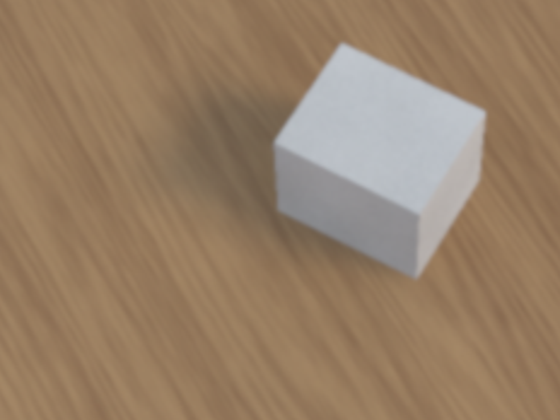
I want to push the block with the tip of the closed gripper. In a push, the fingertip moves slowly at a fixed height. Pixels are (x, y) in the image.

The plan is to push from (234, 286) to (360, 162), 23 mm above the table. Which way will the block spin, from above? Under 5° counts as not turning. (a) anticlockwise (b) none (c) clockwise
b
